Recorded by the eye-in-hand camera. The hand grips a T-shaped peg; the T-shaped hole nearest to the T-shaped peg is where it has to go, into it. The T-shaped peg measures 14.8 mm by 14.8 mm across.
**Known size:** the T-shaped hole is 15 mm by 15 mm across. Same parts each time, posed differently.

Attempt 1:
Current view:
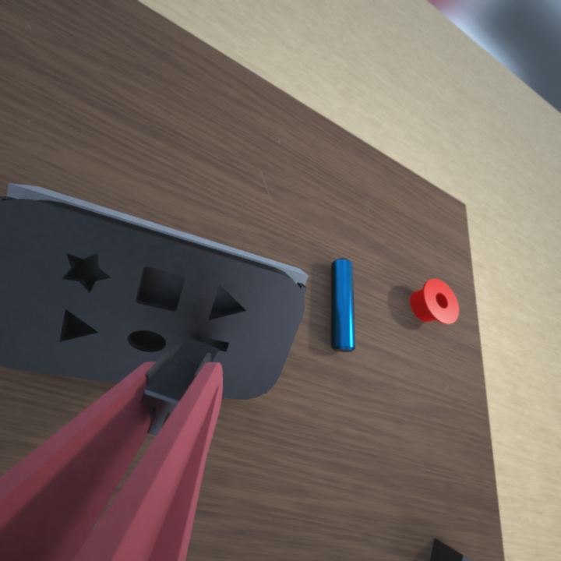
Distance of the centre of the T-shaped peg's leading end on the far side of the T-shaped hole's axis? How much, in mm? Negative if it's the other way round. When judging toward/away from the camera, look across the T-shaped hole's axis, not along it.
-0.6
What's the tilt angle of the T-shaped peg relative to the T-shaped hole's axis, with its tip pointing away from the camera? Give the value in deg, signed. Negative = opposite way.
2
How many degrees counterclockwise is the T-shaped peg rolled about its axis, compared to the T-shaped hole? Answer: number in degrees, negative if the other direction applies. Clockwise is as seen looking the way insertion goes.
-3
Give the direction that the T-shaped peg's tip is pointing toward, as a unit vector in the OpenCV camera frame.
[0.00, -0.20, 0.98]
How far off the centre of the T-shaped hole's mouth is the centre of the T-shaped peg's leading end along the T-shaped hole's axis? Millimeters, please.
4.0 mm

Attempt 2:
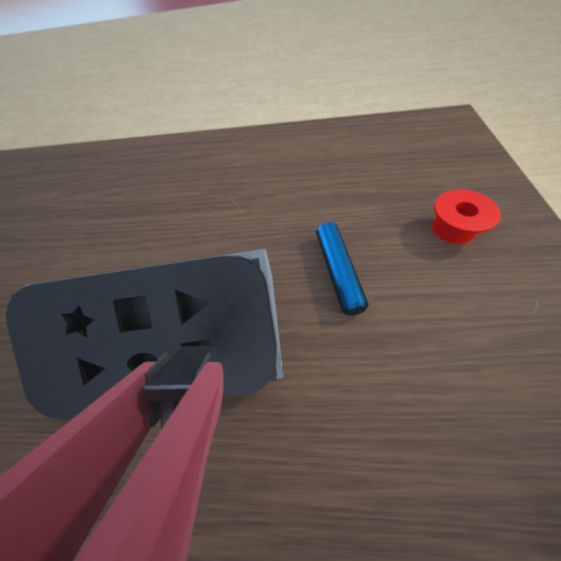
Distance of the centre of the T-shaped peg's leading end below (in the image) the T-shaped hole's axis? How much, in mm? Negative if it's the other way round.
-1.0
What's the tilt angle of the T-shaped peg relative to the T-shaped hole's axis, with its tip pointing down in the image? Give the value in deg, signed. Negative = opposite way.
2
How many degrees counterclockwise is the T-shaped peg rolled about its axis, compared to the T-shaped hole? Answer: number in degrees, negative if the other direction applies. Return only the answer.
-9
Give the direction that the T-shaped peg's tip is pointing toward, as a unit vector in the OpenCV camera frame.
[-0.07, -0.06, 1.00]
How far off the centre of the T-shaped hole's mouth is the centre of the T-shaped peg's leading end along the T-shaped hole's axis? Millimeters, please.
9.2 mm
